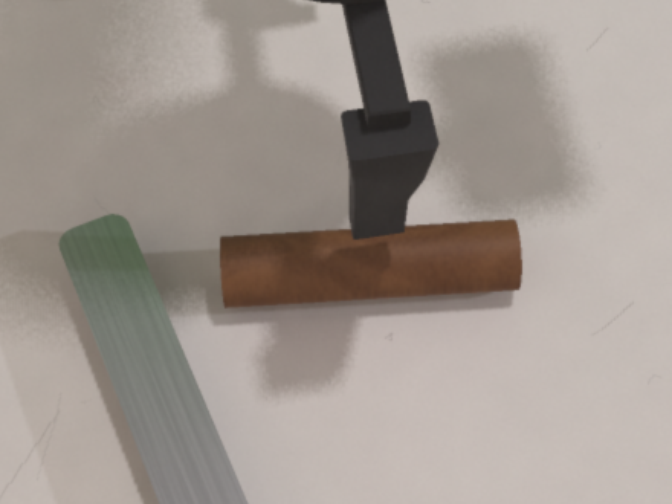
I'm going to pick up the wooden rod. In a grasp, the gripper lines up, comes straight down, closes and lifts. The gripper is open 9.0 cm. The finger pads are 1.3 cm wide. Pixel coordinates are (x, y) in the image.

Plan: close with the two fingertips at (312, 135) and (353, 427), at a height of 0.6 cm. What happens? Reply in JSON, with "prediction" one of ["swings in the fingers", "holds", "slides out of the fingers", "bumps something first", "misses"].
{"prediction": "holds"}
